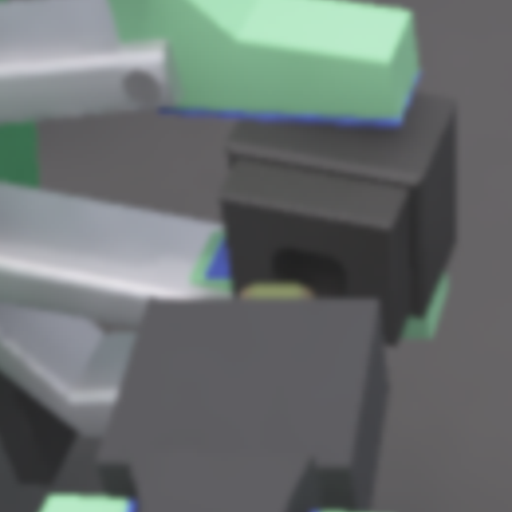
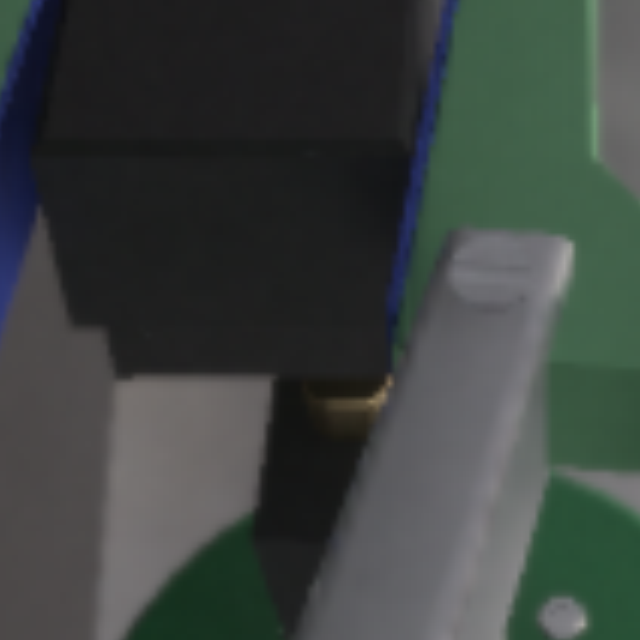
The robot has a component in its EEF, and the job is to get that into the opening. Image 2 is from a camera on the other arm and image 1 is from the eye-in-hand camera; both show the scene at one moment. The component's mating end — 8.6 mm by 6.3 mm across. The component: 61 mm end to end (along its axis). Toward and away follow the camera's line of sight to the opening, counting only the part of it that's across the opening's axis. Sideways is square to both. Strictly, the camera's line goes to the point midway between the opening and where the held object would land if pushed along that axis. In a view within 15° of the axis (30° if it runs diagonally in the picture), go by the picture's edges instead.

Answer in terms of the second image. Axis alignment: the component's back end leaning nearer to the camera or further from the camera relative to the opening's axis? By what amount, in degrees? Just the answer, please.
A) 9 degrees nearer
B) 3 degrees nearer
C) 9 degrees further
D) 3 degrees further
C

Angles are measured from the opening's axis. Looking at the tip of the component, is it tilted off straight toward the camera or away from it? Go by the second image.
Toward

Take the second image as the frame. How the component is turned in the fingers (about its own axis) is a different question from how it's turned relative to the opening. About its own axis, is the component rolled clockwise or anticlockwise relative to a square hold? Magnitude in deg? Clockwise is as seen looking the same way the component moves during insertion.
4 degrees anticlockwise

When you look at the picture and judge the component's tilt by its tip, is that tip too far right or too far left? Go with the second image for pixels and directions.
The tip is too far left.

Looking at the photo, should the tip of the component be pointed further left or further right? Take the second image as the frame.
It should be pointed further right.
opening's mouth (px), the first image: (309, 274)
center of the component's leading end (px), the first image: (280, 308)
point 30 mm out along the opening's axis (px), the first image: (220, 456)
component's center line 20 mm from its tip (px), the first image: (250, 435)
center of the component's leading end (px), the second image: (349, 348)
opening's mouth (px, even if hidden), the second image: (273, 255)
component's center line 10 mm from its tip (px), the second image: (363, 409)
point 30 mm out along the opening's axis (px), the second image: (307, 505)
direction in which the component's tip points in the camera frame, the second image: [0.04, -0.54, -0.84]
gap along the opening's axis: 11.1 mm
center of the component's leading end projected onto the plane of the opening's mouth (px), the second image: (339, 248)
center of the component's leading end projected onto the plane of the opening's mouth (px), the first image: (311, 245)
